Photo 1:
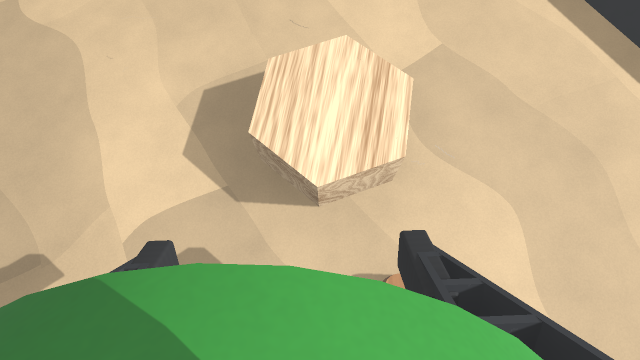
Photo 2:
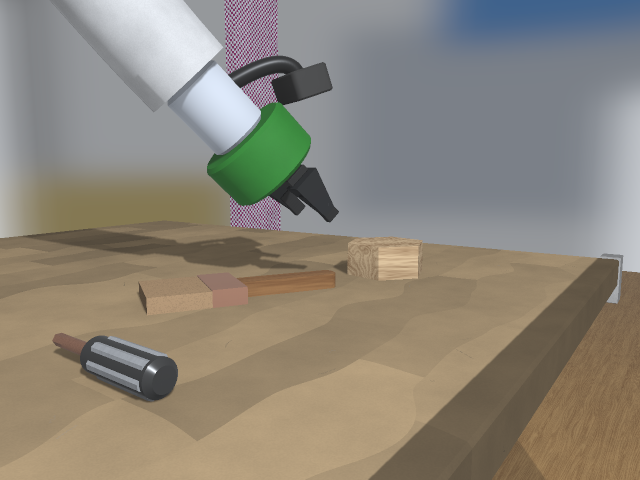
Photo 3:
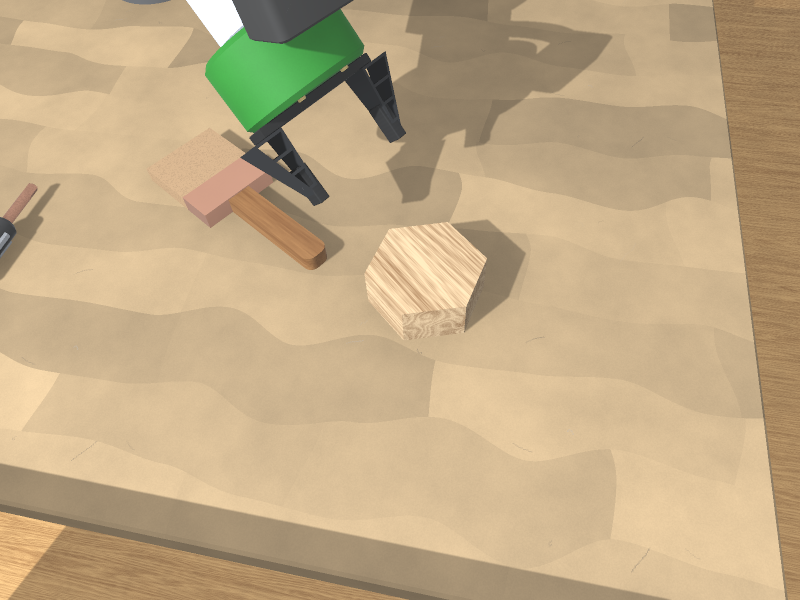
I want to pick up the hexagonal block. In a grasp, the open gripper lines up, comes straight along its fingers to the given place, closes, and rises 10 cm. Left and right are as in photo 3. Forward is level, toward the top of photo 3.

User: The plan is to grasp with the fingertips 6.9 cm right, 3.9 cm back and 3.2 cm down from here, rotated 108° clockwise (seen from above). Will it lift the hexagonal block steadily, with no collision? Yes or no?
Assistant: No
